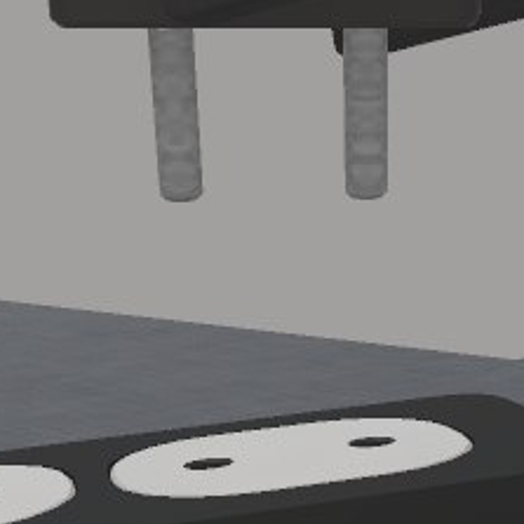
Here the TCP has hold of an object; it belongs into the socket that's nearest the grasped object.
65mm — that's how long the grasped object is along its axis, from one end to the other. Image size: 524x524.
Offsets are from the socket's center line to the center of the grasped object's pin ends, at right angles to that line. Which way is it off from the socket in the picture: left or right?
Right
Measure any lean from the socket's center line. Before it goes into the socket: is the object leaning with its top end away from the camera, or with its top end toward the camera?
toward
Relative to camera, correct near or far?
Far
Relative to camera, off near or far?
Near
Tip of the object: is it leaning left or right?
Left.
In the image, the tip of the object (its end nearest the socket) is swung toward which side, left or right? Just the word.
left
